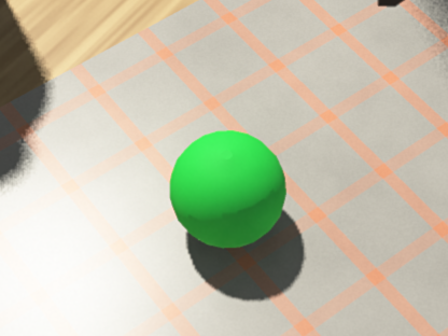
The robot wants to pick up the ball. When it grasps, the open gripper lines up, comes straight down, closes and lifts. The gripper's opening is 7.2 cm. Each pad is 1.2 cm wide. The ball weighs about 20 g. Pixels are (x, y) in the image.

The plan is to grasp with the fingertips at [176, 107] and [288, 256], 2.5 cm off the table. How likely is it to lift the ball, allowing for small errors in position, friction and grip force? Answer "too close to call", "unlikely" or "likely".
too close to call
